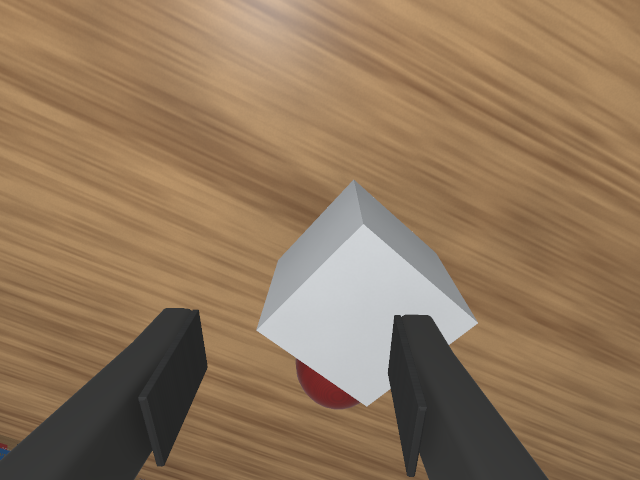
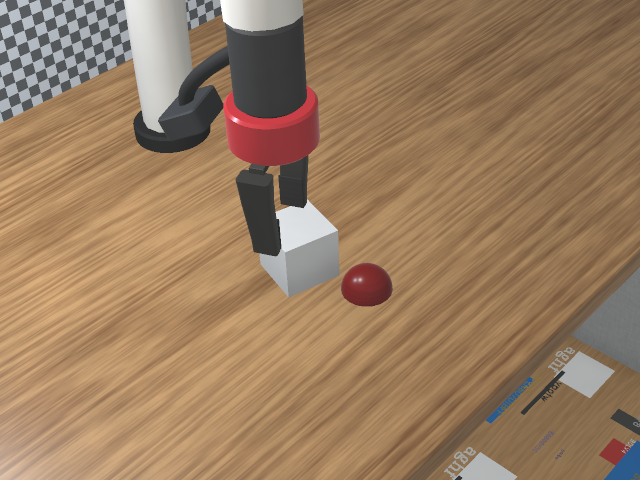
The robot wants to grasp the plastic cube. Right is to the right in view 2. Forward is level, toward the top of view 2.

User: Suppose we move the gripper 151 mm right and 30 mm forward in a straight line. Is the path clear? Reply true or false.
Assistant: true
